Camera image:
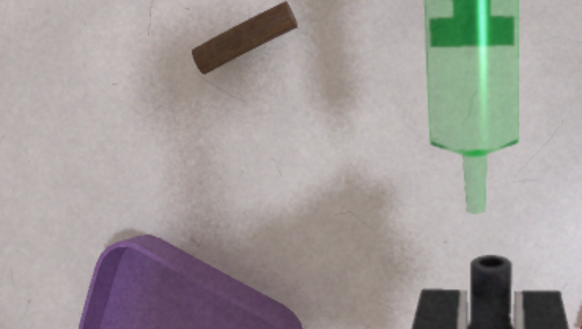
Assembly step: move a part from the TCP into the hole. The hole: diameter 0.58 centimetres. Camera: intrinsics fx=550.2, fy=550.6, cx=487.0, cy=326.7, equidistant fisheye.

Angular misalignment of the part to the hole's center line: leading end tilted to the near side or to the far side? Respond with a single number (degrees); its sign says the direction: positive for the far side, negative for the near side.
0
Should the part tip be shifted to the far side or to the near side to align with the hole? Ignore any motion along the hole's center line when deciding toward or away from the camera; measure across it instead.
near side
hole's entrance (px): (491, 262)
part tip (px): (476, 210)
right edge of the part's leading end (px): (485, 210)
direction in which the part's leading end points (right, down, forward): [0.01, 0.86, 0.51]
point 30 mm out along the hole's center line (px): (492, 132)
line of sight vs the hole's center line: 66°
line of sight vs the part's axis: 72°
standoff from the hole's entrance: 11.8 mm
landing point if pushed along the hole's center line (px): (476, 259)
